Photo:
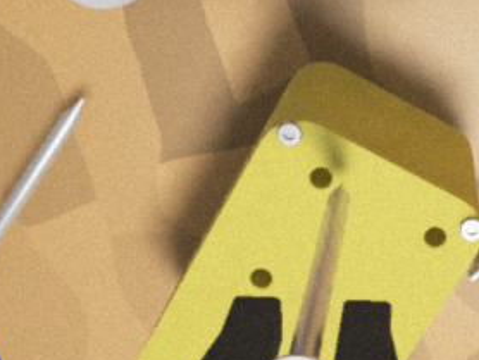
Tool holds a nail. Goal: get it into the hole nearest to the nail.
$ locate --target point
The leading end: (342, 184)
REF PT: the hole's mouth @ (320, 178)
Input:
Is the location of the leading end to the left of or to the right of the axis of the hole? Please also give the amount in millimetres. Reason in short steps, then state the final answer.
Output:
Leading end at (342, 184), hole at (320, 178)
Gap along the axis ≈ 3.0 mm
Pushed straight in, it lands at (343, 179)
Its miss has a component of 22.3 px to the right
Scale that way ≈ 3.72 px/mm
Offset = 22.3 / 3.72 = 6.0 mm
Answer: 6.0 mm right

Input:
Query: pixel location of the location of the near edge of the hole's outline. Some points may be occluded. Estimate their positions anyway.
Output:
(323, 168)

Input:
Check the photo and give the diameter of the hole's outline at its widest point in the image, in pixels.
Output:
23

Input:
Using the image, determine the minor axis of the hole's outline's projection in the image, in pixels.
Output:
21

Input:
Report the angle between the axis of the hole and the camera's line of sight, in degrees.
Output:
27

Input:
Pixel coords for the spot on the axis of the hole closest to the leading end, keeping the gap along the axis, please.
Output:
(319, 183)

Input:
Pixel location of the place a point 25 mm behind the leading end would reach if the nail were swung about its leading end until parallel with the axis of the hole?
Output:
(331, 231)
